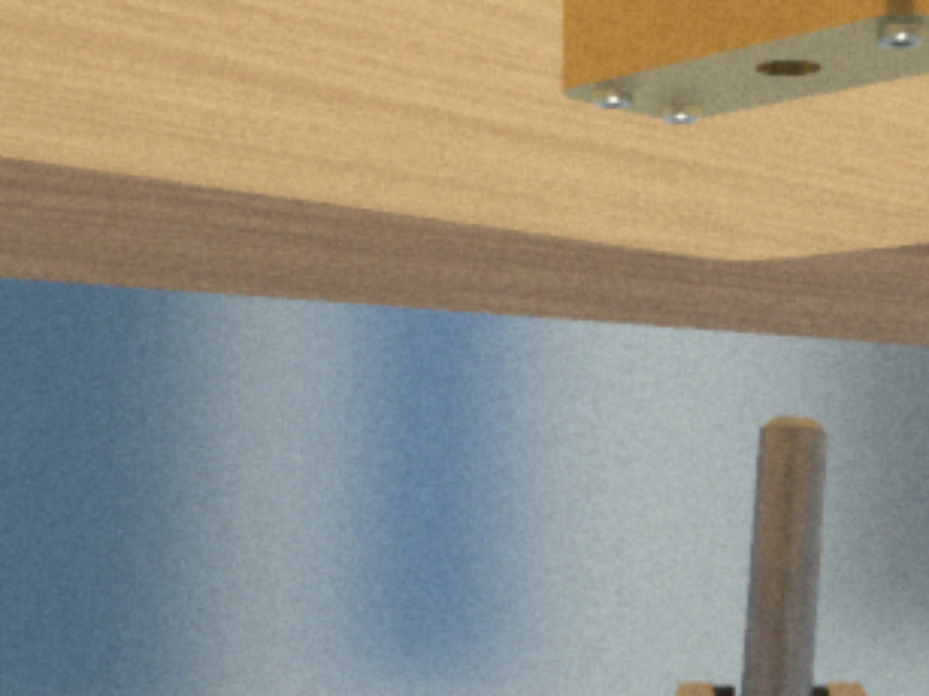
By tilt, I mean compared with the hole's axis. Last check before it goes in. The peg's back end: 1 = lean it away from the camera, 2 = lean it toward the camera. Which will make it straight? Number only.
1
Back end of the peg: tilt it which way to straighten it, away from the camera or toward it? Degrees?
Away from the camera, 9°
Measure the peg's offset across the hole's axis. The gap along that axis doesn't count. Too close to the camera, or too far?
Too close.
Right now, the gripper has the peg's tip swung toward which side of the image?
Right
